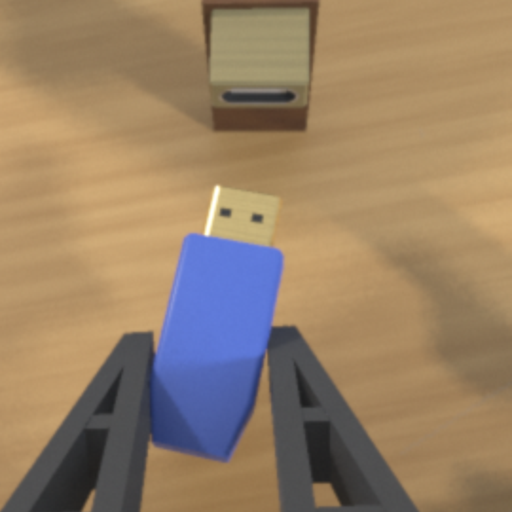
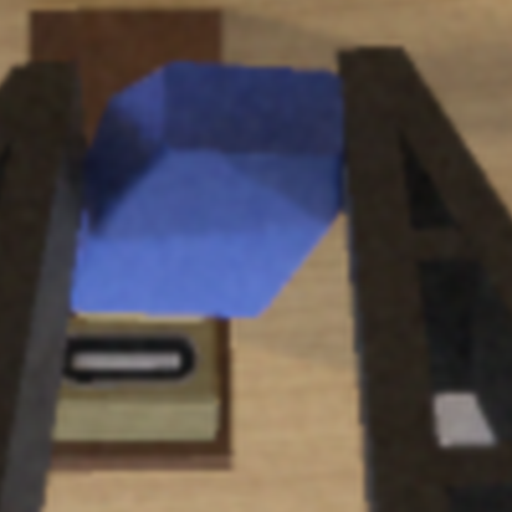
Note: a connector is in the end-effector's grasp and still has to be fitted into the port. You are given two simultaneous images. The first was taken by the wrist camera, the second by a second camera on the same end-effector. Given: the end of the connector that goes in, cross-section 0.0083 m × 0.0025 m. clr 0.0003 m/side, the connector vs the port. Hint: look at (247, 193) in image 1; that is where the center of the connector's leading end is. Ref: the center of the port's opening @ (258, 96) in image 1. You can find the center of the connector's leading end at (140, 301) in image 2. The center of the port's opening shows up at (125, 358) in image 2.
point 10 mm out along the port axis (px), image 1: (257, 172)
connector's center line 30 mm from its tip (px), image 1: (190, 449)
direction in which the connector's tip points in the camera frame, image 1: [0.23, -0.92, 0.31]
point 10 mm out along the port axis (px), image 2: (122, 314)
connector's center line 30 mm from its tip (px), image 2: (252, 112)
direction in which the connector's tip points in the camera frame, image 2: [-0.15, 0.45, 0.88]
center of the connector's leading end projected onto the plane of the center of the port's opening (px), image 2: (142, 359)
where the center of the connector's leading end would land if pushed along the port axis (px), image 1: (249, 96)

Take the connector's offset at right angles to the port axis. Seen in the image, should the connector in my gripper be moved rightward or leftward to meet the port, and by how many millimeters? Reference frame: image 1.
Rightward, 1.1 mm

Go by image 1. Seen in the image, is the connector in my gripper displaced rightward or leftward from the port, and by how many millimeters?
Leftward, 1.1 mm

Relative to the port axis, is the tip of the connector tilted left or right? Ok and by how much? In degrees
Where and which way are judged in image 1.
right, 10°
